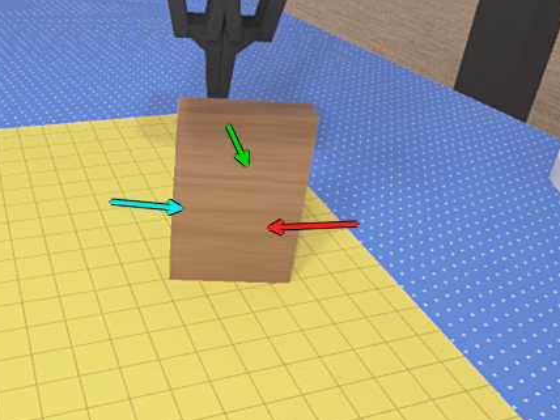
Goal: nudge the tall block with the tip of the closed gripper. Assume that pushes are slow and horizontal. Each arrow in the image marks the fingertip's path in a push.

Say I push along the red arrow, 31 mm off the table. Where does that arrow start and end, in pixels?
From (355, 223) to (270, 227)

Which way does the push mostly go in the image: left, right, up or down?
left

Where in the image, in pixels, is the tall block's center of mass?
(237, 195)

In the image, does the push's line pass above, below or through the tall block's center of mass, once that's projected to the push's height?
Through it

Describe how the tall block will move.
It slides along with almost no turn.
